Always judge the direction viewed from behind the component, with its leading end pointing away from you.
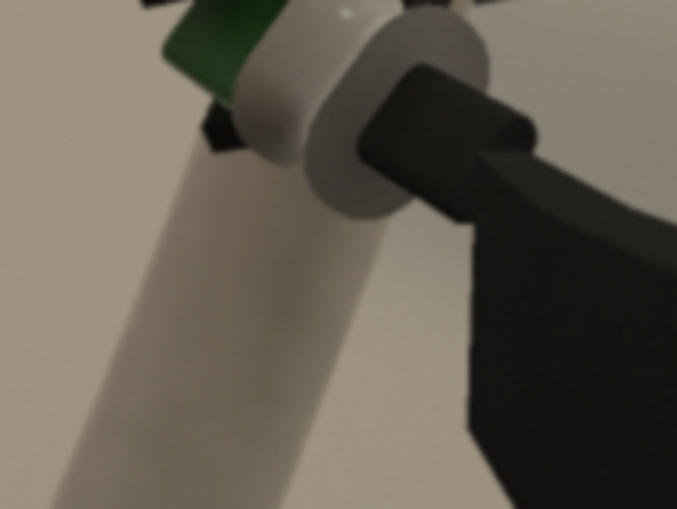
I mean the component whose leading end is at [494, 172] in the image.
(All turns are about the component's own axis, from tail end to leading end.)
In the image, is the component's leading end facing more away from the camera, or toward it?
toward
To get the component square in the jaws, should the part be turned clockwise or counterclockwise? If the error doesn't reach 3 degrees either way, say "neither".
counterclockwise
